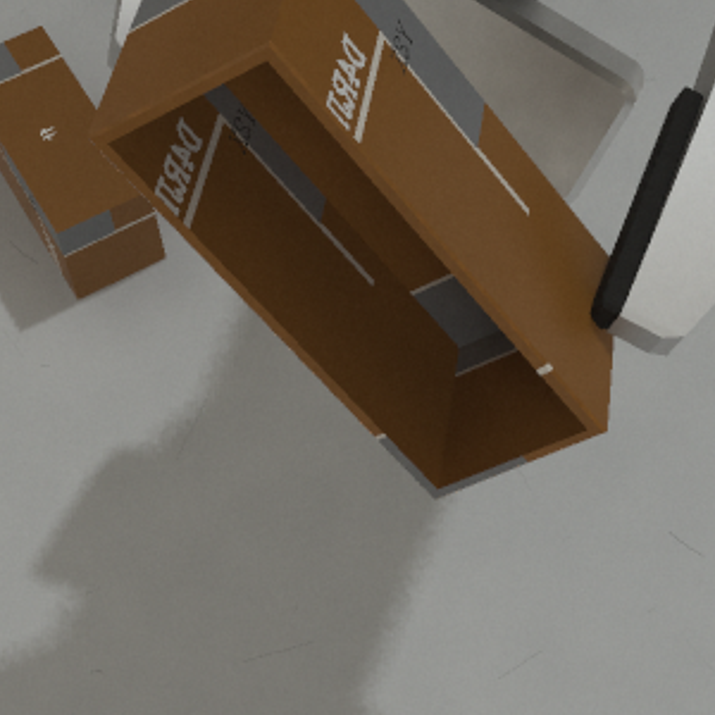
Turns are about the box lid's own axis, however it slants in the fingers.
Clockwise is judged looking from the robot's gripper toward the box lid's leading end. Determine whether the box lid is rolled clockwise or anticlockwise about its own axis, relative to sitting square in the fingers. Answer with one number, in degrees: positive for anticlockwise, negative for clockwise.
32
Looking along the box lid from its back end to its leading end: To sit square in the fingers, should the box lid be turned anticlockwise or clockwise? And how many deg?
32° clockwise
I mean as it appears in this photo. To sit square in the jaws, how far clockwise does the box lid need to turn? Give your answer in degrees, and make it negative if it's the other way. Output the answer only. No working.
-32
